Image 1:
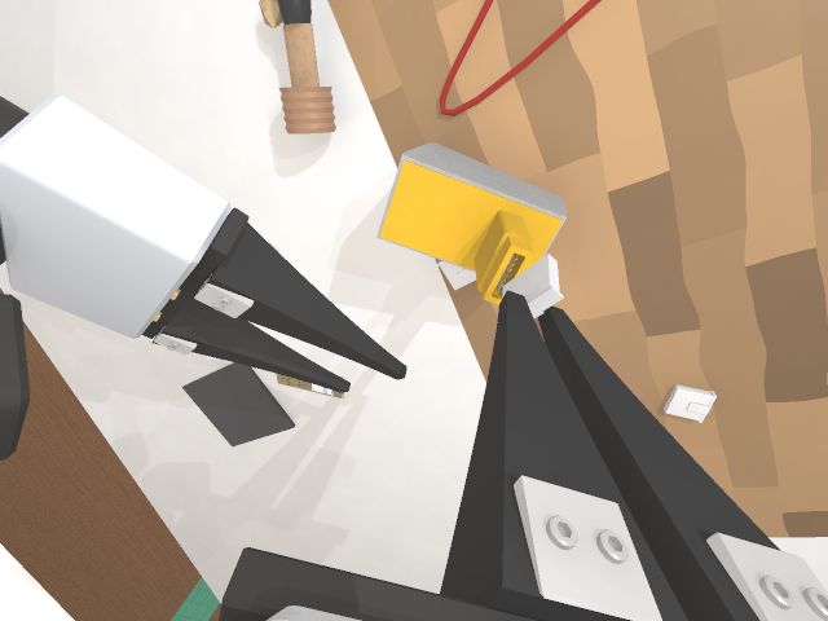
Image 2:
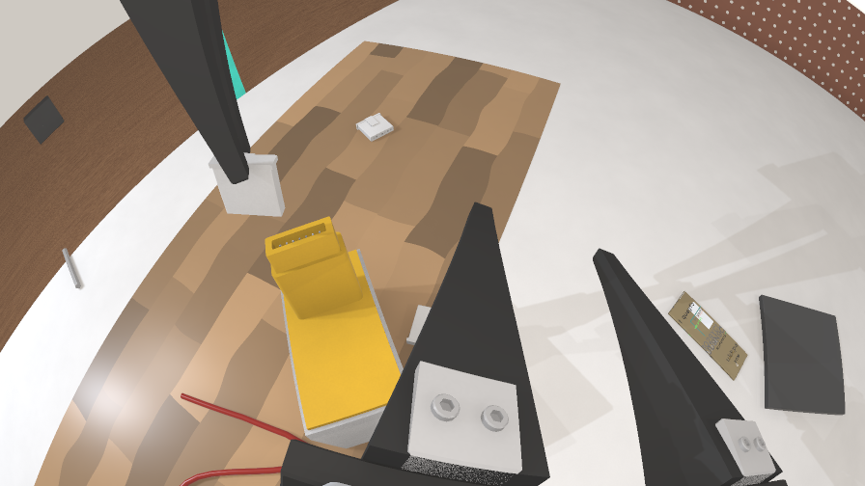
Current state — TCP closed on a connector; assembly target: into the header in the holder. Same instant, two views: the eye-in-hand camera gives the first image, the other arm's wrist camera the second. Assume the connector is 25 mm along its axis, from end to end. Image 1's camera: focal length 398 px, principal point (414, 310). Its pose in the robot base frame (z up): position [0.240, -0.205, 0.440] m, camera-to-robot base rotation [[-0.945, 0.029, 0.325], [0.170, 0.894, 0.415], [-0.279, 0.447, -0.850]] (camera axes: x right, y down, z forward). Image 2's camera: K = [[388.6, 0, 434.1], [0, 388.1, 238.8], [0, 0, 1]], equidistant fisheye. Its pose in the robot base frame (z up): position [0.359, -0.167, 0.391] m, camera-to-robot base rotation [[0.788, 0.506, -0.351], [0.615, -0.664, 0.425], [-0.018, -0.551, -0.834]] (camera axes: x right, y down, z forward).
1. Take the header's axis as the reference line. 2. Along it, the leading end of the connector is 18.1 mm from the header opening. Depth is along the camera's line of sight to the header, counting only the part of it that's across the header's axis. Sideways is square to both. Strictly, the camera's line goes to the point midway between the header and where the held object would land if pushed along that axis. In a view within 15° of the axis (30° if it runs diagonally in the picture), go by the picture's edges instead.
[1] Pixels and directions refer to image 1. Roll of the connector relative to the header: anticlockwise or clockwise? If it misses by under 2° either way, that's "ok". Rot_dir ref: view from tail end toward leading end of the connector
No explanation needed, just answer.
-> Clockwise
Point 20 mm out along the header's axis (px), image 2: (281, 198)
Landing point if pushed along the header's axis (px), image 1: (522, 256)
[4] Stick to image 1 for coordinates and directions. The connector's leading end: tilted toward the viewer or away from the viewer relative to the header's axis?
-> Toward
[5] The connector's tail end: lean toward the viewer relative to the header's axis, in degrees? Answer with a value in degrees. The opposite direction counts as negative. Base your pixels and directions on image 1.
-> -3
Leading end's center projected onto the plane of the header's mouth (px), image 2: (272, 243)
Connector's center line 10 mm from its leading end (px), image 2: (250, 191)
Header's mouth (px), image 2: (298, 235)
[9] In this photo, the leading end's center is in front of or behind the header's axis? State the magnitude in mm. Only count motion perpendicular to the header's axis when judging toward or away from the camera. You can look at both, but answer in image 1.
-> In front, 8.0 mm
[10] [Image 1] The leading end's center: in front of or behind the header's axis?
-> In front
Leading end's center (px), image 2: (255, 210)
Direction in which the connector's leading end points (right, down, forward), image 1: [0.23, -0.62, 0.75]
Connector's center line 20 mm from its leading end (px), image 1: (528, 303)
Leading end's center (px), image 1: (529, 274)
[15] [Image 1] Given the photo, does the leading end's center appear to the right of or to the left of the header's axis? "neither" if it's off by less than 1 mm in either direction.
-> Right
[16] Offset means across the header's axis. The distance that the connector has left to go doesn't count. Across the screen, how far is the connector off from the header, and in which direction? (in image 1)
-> 8.9 mm to the right
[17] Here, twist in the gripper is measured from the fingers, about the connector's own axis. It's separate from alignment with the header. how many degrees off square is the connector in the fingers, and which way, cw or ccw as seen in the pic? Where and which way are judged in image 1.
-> 21° cw
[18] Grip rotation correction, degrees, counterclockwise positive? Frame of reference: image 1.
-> +21°
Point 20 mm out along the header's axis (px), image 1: (513, 298)
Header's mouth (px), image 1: (507, 277)
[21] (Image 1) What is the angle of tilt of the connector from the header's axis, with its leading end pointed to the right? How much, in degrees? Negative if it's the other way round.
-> 11
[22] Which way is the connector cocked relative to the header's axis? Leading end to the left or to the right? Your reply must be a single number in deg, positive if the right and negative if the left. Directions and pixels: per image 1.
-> 11
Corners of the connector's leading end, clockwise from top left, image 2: (231, 204), (285, 207), (281, 217), (226, 213)
